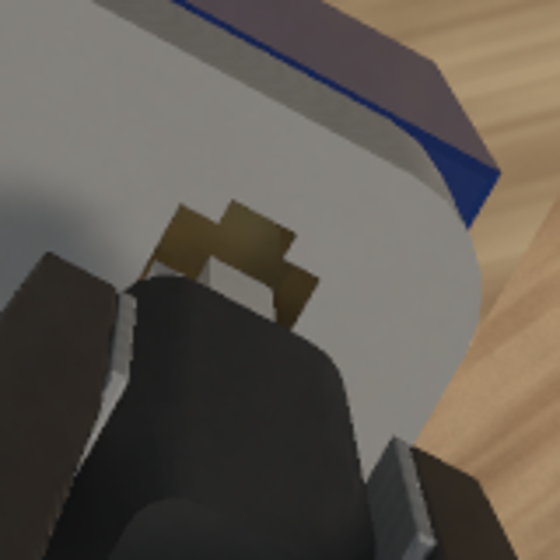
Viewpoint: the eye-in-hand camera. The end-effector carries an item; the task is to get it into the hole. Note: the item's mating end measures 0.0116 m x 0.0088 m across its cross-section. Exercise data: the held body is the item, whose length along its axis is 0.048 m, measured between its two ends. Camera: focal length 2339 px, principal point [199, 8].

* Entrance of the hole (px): [227, 282]
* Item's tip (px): [204, 336]
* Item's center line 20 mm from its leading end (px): [204, 425]
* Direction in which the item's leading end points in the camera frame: [0.00, -0.14, 0.99]
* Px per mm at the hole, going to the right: 13.0

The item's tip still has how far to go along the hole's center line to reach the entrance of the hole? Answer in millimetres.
Unclear when looking along the axis: about 0 to 19 mm. A look from the side would settle it.
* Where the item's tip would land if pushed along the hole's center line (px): [203, 294]
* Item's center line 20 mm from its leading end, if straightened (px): [204, 424]

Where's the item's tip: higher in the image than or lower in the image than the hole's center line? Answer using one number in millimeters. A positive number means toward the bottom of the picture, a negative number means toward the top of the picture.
+1

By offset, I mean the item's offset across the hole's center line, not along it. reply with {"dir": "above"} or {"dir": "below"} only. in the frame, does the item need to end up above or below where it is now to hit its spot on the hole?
{"dir": "above"}

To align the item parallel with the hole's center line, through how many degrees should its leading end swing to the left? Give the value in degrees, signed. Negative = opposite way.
0

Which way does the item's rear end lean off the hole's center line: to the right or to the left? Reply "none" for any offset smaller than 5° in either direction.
none

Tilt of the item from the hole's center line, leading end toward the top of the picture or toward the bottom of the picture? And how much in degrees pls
0°
